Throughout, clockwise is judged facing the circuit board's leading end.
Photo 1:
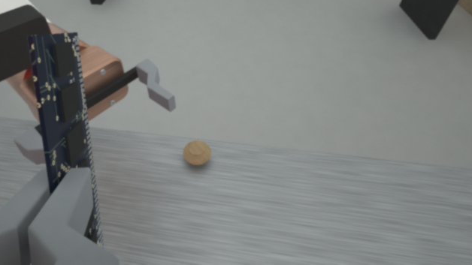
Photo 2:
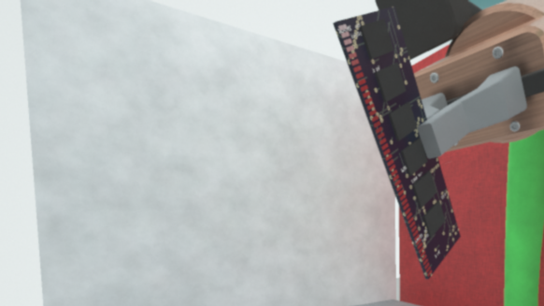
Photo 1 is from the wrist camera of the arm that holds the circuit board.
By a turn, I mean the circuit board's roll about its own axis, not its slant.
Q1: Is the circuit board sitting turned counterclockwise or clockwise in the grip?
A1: Clockwise

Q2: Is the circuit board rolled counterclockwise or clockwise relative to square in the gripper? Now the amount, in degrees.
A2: Clockwise, 3 deg
